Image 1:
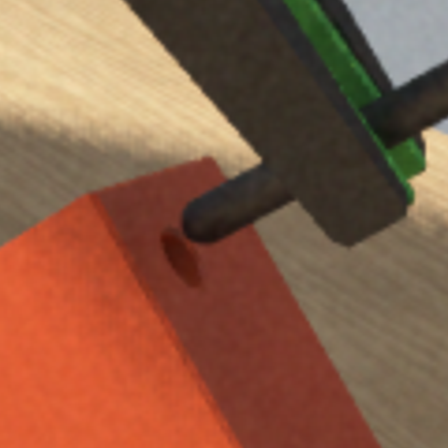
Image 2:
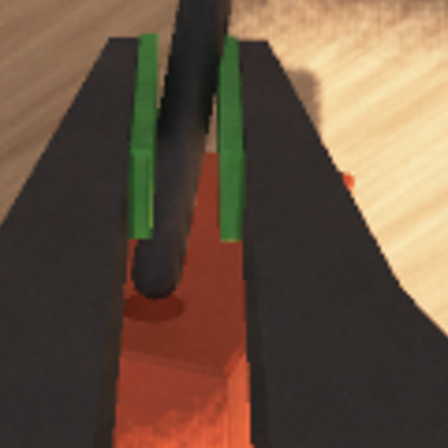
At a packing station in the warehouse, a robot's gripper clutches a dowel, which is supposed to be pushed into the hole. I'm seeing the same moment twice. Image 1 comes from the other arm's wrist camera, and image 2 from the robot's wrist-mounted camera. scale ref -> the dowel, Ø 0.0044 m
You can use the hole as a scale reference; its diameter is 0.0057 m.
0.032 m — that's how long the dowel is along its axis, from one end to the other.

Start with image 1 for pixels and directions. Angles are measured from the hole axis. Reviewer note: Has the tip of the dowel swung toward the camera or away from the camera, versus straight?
The tip has swung 9° away from the camera.

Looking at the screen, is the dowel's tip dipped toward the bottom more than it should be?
No

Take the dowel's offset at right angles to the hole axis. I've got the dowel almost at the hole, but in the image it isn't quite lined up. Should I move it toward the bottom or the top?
bottom
